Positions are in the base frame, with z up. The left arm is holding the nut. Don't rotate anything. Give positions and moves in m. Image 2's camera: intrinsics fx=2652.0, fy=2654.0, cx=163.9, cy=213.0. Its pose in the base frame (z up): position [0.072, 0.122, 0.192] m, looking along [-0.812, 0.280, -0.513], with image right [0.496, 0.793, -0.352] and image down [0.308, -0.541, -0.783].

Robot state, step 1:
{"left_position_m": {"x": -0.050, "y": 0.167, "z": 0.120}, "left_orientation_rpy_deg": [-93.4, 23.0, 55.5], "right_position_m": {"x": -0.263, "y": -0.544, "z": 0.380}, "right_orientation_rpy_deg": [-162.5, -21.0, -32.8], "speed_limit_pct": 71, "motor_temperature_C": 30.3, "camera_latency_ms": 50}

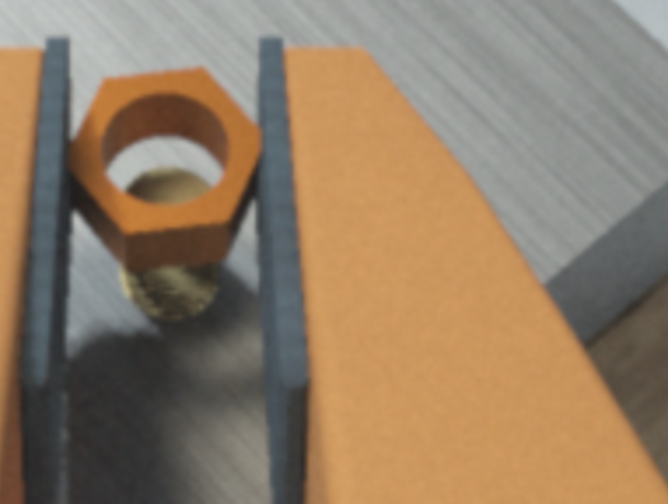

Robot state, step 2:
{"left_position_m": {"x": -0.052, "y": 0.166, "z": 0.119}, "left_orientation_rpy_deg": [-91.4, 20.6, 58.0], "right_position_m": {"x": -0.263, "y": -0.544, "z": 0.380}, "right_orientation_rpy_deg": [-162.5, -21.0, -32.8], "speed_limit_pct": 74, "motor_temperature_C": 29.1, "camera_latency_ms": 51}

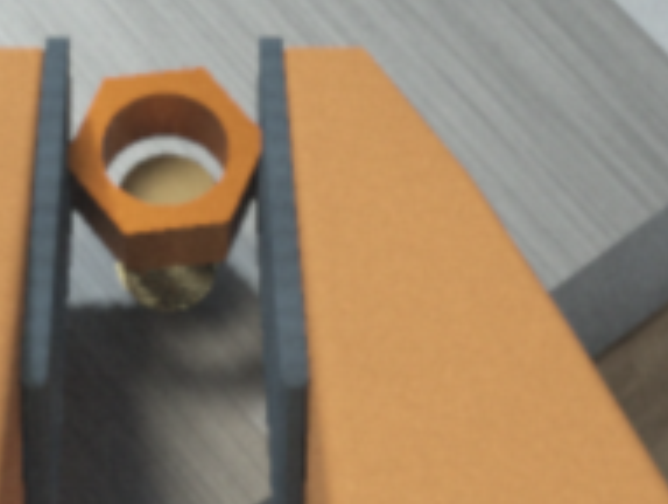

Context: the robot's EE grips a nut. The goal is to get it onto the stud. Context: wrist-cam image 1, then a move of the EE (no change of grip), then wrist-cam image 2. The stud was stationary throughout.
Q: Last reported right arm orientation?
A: [-162.5, -21.0, -32.8]
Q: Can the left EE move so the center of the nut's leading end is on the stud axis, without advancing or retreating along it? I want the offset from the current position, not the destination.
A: {"x": 0.000, "y": 0.000, "z": 0.000}
